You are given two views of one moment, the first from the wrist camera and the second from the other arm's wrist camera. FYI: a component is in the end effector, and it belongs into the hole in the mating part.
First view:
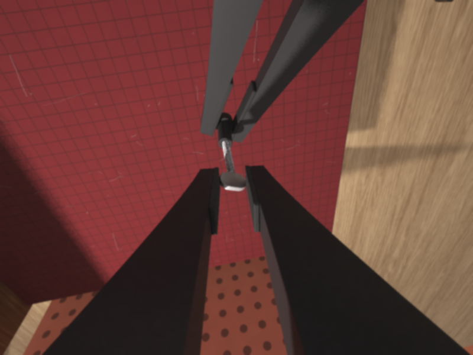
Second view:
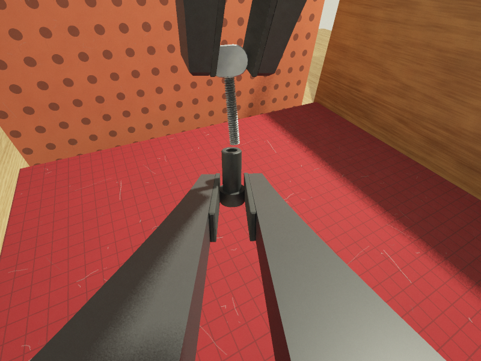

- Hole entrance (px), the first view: (225, 143)
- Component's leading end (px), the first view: (225, 143)
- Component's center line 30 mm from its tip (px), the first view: (233, 183)
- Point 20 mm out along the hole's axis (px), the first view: (227, 168)
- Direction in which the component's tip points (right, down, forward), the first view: [-0.15, -0.73, 0.66]
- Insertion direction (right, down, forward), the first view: [-0.08, -0.74, 0.67]
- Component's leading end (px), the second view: (234, 143)
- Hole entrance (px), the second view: (231, 149)
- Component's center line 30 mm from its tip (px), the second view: (227, 55)
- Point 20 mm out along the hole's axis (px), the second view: (230, 98)
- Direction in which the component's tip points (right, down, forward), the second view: [0.07, 0.88, 0.47]
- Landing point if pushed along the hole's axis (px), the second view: (234, 152)
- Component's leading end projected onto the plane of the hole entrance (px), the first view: (225, 138)
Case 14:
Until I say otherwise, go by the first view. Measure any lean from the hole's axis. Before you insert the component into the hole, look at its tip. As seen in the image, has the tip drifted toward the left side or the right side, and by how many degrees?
The left side, 4.2 degrees
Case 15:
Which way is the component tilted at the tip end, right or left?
Left
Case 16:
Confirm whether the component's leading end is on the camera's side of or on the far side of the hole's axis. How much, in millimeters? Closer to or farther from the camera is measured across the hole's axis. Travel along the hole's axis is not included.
Camera's side, 3.6 mm
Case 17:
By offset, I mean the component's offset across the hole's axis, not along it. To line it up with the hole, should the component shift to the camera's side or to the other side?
the other side
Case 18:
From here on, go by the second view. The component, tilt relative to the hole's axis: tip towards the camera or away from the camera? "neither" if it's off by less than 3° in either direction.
neither
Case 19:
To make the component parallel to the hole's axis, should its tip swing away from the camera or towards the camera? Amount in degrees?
Towards, 1.4°
